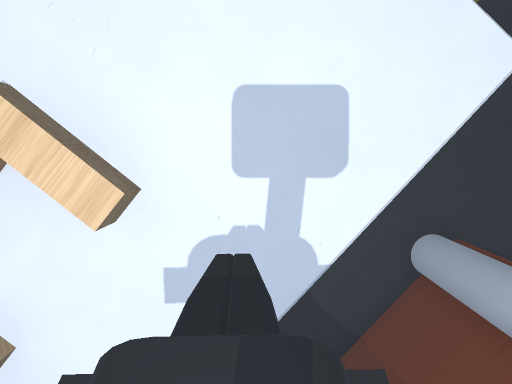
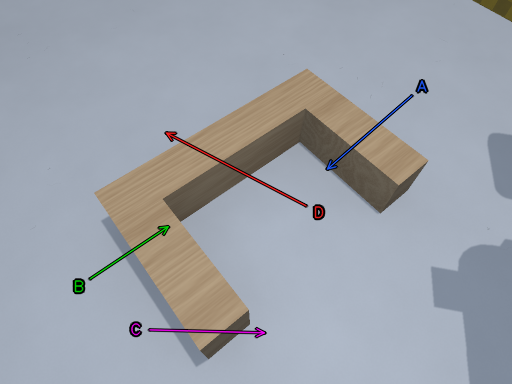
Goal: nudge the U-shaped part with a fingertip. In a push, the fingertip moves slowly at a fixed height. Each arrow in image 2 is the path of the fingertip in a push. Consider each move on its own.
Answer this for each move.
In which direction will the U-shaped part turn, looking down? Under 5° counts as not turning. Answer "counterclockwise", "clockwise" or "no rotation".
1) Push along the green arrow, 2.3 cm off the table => no rotation
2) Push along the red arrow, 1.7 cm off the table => no rotation
